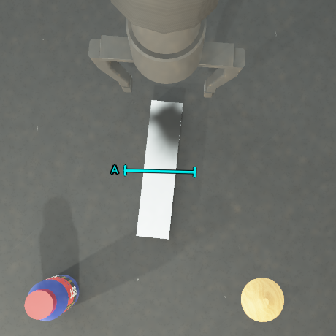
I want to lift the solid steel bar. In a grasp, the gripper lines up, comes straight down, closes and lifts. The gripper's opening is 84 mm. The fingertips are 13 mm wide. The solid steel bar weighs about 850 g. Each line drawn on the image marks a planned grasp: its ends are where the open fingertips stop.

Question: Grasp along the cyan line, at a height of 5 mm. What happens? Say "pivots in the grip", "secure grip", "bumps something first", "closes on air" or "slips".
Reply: secure grip
